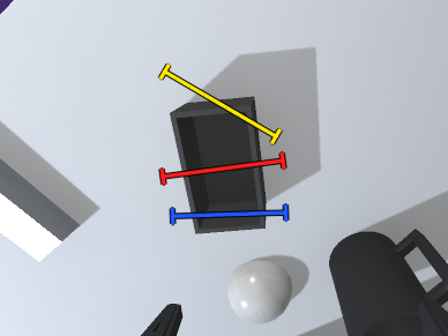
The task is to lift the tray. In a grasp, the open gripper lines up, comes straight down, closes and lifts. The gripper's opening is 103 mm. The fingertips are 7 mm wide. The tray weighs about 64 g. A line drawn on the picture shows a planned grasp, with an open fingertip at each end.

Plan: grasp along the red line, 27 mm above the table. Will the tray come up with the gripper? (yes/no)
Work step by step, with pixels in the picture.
Open fingertips: (162, 176) and (282, 160)
Way in: clear.
The fingers overlap it by 19 mm from their tips.
Width at the pads: 59 mm
Once gripped, the pads press on it head-on.
Weight: about 64 g
Center of mass: (226, 162), 2 mm horizontally from the middle of where it's gripped
The pads can hold that.
Answer: yes
